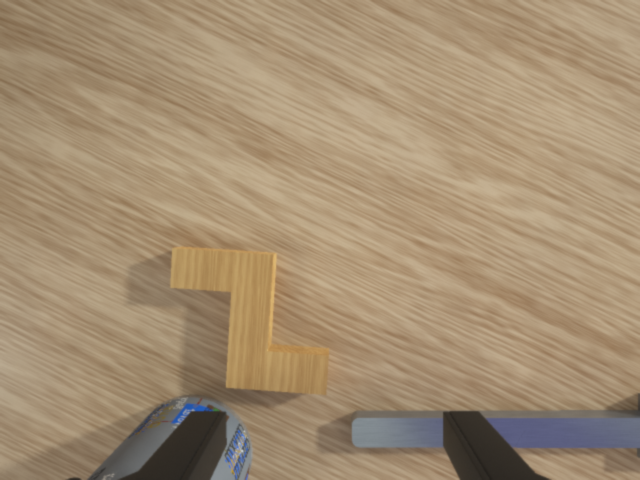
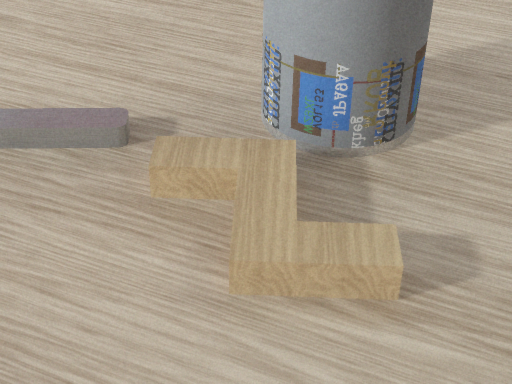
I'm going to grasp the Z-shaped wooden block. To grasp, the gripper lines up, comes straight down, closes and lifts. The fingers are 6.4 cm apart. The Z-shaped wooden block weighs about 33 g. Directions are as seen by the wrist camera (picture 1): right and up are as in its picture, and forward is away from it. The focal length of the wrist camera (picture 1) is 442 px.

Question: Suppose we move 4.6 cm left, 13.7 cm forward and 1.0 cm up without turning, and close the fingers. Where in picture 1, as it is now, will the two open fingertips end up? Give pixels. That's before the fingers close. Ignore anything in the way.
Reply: (198, 315) and (304, 314)

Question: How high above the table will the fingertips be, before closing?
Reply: 0.6 cm

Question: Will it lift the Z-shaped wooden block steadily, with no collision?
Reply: Yes

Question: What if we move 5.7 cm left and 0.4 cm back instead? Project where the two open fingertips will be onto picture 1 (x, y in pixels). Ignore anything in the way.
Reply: (27, 433) and (247, 434)

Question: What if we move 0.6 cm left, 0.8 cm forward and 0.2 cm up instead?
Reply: (214, 411) and (417, 411)
